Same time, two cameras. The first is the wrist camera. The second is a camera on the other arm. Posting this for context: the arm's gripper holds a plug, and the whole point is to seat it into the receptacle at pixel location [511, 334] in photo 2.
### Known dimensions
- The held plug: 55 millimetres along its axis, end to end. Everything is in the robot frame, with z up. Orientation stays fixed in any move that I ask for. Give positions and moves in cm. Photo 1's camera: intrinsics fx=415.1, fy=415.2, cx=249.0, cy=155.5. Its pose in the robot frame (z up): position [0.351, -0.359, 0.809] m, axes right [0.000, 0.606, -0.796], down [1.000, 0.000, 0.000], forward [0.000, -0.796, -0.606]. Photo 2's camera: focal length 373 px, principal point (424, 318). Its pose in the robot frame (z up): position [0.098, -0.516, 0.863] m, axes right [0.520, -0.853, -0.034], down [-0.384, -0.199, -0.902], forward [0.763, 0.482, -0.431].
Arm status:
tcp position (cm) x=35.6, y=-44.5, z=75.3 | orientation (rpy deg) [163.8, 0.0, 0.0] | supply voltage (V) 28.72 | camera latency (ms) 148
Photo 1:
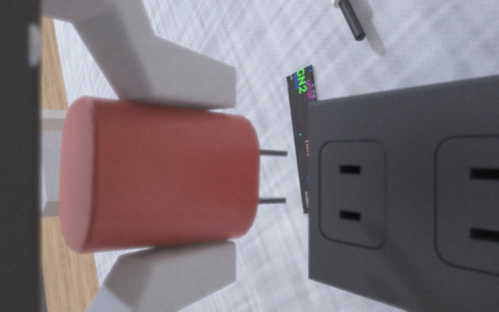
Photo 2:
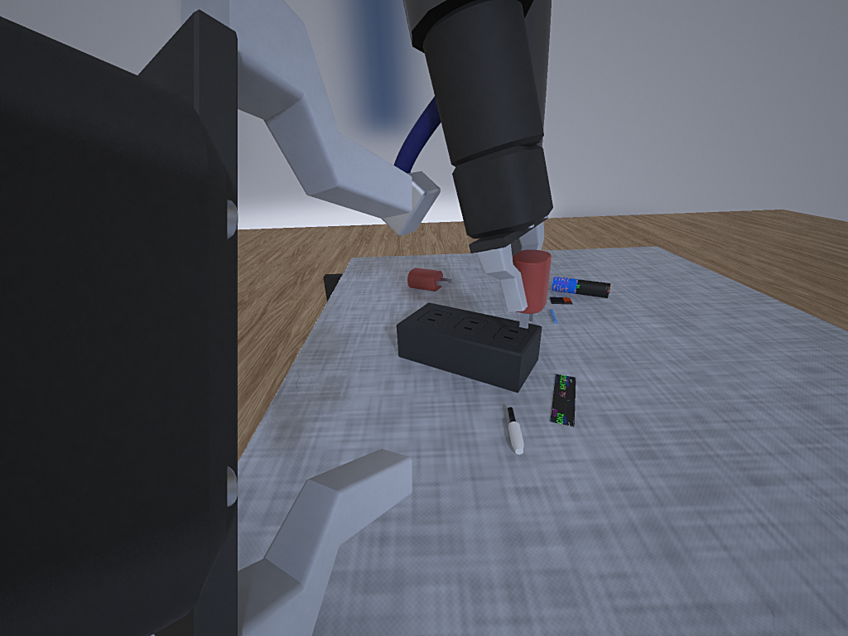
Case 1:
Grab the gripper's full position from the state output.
x=35.6, y=-44.5, z=75.3
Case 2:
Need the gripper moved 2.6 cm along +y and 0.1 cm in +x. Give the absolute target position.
x=35.7, y=-41.9, z=75.3
